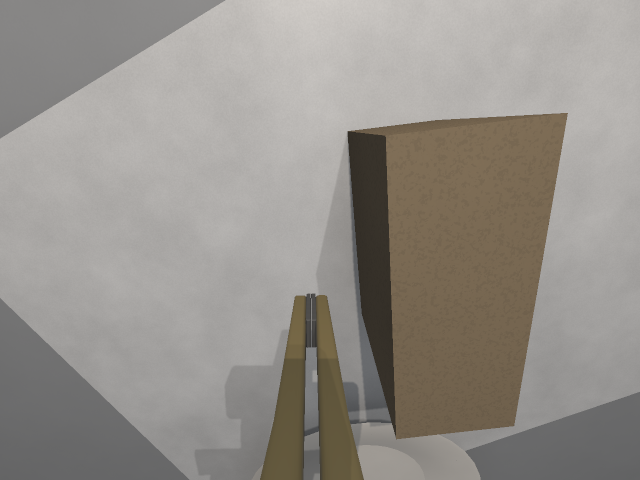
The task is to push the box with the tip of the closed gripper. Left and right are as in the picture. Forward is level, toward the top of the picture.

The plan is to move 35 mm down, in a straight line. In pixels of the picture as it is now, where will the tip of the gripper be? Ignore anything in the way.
(310, 267)

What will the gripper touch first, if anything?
Nothing

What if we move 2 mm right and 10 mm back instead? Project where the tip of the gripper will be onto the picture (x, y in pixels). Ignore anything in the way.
(316, 326)

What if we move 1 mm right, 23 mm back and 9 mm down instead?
(314, 337)

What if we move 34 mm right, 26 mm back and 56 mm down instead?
(365, 290)

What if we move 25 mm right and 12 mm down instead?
(365, 290)

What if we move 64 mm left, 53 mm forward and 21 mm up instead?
(73, 187)

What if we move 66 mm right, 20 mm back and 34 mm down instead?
(431, 300)

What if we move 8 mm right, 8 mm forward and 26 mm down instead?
(328, 260)
